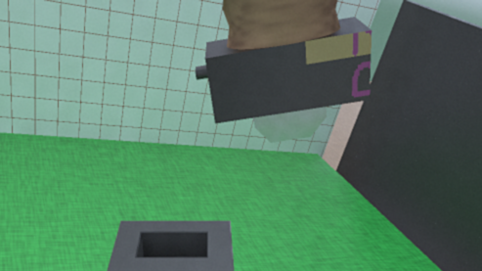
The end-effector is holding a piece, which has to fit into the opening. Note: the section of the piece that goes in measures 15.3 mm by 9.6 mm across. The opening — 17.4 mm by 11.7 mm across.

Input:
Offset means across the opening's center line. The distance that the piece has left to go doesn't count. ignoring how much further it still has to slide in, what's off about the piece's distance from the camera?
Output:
it's too far
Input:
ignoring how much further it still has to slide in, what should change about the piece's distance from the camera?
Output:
make it closer
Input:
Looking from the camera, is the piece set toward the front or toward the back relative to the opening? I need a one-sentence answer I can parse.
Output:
It is set toward the back.
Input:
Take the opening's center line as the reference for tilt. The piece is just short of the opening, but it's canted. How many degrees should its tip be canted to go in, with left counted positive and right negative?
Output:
+9°
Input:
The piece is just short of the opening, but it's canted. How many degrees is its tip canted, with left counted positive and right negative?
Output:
-9°
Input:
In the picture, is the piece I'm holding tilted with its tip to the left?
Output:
No
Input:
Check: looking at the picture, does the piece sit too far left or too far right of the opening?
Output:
Too far right
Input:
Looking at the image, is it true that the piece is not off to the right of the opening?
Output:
No
